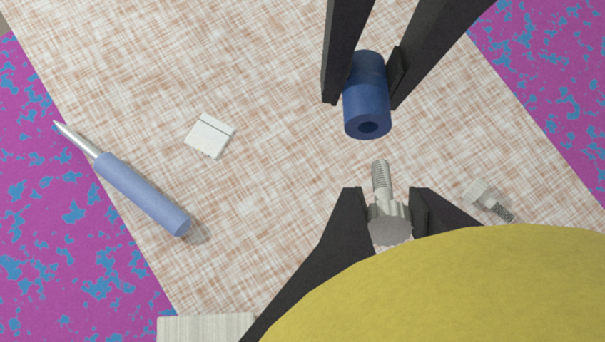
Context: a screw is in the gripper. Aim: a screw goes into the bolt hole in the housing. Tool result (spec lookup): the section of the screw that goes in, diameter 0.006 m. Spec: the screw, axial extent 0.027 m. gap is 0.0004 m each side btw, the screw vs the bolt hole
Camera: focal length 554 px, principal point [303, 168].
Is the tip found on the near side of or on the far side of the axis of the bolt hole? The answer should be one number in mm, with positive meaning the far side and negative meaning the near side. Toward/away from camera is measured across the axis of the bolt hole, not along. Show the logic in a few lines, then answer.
Tip at [379, 164], bolt hole at [368, 127]
Gap along the axis ≈ 12.8 mm
Pushed straight in, it lands at [376, 131]
Its miss has a component of 4.8 px to the far side
Scale that way ≈ 1.67 px/mm
Offset = 4.8 / 1.67 = 2.9 mm
Answer: 2.9
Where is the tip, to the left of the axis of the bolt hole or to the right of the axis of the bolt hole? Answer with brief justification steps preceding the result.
Tip at [379, 164], bolt hole at [368, 127]
Gap along the axis ≈ 12.8 mm
Pushed straight in, it lands at [376, 131]
Its miss has a component of 7.9 px right
Scale that way ≈ 3.06 px/mm
Offset = 7.9 / 3.06 = 2.6 mm
Answer: right
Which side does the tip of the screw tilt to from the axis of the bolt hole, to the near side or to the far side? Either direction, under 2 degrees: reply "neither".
far side
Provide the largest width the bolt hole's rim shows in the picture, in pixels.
21 px
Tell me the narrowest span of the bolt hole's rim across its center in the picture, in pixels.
11 px
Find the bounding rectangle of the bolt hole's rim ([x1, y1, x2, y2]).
[357, 121, 378, 133]
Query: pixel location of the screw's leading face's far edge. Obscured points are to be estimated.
[380, 171]
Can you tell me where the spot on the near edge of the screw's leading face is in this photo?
[379, 158]
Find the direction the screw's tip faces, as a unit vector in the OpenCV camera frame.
[0.01, -0.70, 0.71]
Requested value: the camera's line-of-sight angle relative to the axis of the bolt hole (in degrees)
56 degrees
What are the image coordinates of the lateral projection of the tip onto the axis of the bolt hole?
[371, 161]
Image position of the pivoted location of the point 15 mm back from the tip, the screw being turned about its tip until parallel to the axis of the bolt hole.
[383, 207]
